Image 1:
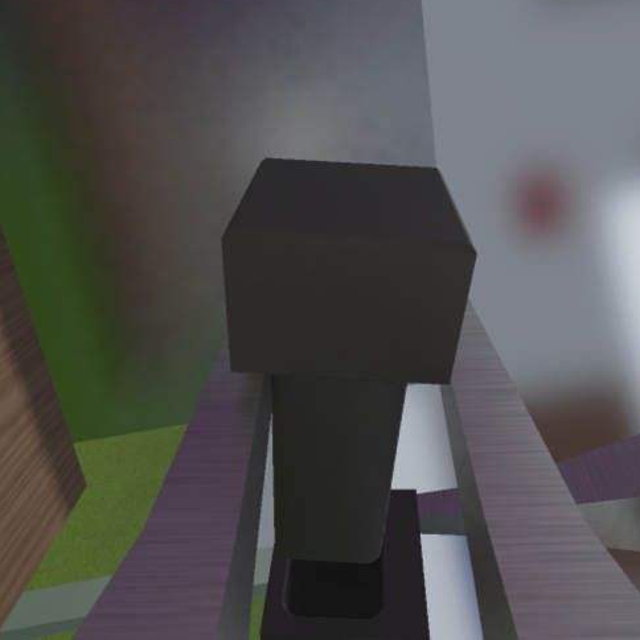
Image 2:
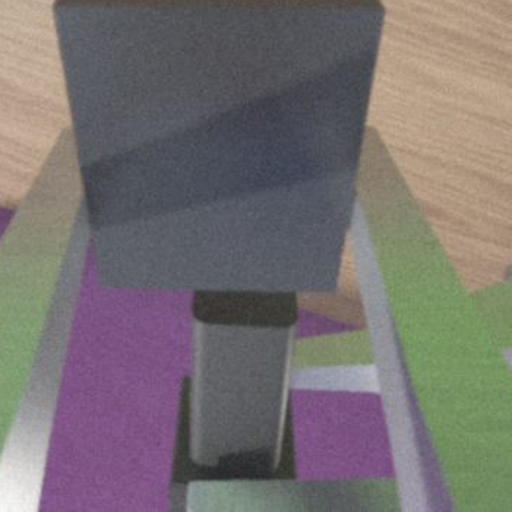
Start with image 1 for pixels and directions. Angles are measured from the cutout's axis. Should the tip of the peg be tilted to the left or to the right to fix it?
The tip should be tilted to the right.

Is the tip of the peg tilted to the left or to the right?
The tip is tilted to the left.

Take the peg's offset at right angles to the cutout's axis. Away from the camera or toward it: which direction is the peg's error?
Toward the camera.
